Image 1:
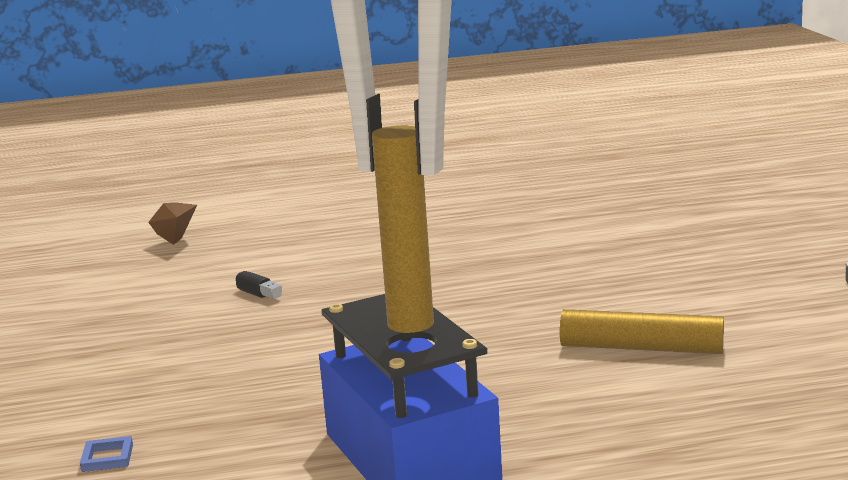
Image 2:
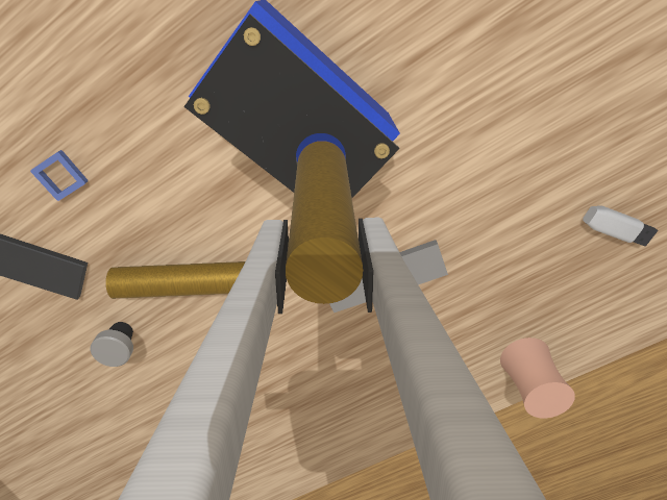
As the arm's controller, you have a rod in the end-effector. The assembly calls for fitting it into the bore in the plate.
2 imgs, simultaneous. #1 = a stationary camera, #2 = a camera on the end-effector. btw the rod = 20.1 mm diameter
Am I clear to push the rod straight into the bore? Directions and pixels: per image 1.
Yes. It's lined up and straight, so slide it straight in.
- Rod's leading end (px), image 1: (410, 323)
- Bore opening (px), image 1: (411, 341)
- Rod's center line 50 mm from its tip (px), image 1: (402, 213)
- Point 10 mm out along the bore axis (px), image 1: (409, 320)
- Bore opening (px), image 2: (320, 158)
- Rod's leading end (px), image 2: (321, 164)
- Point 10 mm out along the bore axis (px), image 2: (320, 165)
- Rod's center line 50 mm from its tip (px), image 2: (322, 214)
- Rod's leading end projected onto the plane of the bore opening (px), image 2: (321, 157)
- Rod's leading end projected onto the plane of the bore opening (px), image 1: (412, 341)
